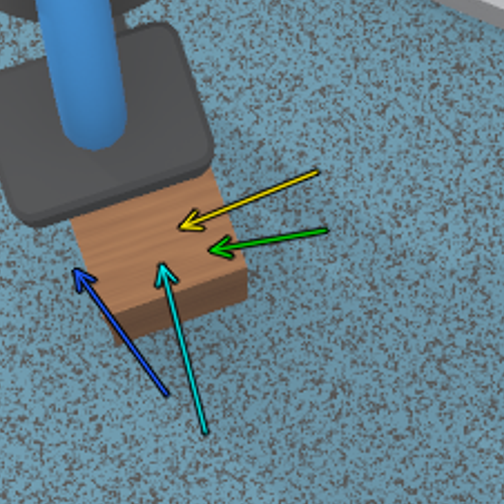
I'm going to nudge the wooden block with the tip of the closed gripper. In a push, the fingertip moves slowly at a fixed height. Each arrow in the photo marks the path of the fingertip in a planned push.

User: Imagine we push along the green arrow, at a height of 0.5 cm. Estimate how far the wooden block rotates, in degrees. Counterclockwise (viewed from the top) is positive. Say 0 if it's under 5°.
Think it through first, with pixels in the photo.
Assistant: The push goes from (325, 230) to (211, 250).
In the photo, it goes mostly left.
The center of mass is at (157, 245). Projected to the push's height, it's at (161, 259).
The push's line passes through the center of mass.
Pushing left, through the center of mass, slides it with almost no turn.
Answer: 0
